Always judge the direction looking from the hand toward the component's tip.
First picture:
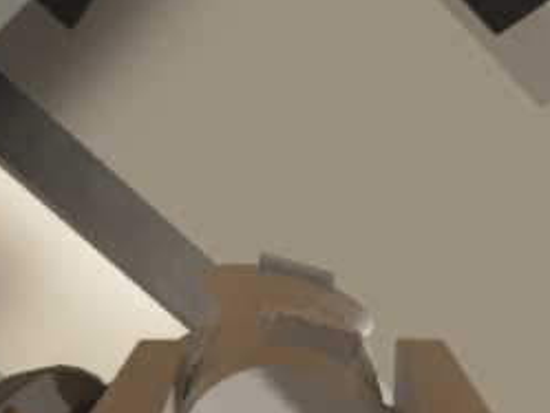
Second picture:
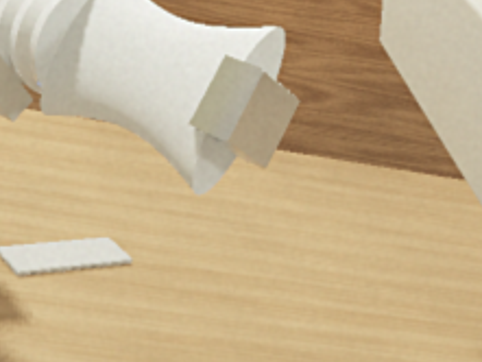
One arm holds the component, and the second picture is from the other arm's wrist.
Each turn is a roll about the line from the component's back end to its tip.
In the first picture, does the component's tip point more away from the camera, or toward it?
Away

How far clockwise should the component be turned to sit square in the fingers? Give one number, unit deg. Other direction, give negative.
-17

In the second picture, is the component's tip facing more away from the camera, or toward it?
Toward

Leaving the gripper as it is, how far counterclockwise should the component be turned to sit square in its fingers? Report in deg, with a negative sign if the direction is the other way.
17
